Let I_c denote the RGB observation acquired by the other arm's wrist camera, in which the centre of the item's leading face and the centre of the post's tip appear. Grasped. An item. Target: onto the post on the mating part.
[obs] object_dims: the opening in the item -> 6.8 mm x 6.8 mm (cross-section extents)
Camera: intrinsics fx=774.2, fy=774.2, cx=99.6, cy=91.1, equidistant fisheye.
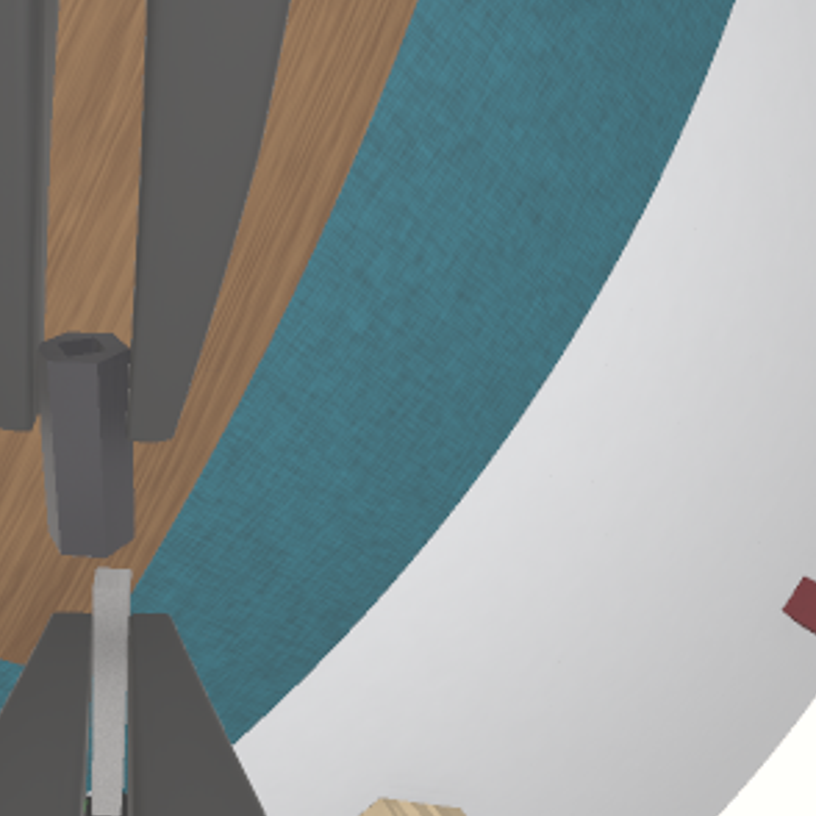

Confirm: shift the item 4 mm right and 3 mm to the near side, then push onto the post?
Not yet. Swing the item's rear end 3° right, pivoting on its leading end. Turn it 24° clockwise, as seen from its rear end. Then make that move, and push it straight on.
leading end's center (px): [91, 536]
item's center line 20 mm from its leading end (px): [86, 441]
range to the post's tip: 14.7 cm
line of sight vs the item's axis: 55°
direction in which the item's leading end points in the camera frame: [0.04, 1.00, 0.04]
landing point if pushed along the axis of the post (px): [91, 567]
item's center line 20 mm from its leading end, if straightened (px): [91, 442]
